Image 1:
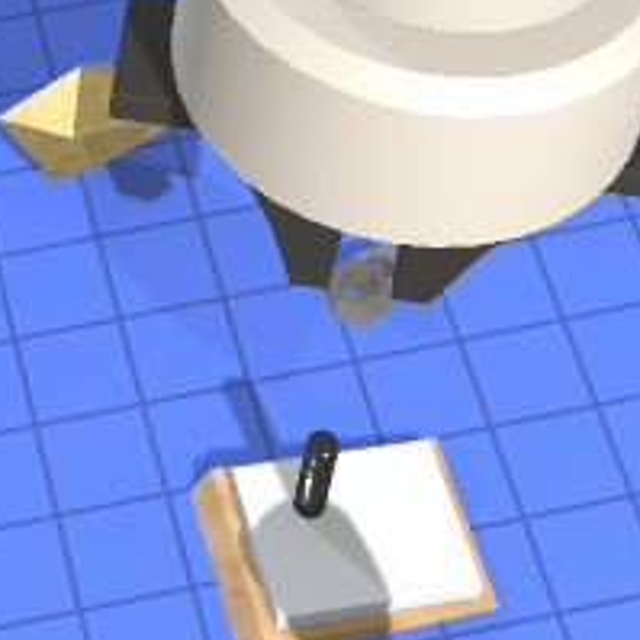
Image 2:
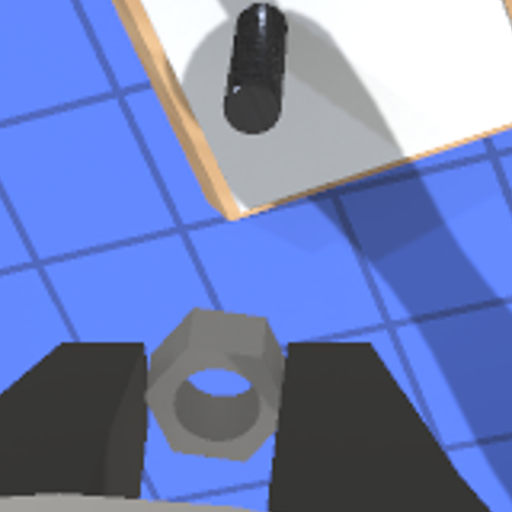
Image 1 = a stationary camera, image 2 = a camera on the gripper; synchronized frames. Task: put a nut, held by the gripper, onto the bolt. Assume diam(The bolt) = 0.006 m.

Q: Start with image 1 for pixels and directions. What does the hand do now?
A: It's lined up and straight, so guide it straight on.
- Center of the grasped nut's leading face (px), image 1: (356, 302)
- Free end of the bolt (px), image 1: (323, 442)
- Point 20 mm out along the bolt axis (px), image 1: (339, 373)
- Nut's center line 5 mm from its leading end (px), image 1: (360, 283)
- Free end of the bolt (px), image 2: (252, 110)
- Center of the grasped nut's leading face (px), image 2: (222, 361)
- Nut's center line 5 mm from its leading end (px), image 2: (217, 404)
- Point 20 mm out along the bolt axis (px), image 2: (239, 221)
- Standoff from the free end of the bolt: 39.3 mm
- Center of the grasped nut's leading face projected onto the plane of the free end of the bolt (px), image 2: (251, 110)
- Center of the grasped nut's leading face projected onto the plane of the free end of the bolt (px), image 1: (323, 442)
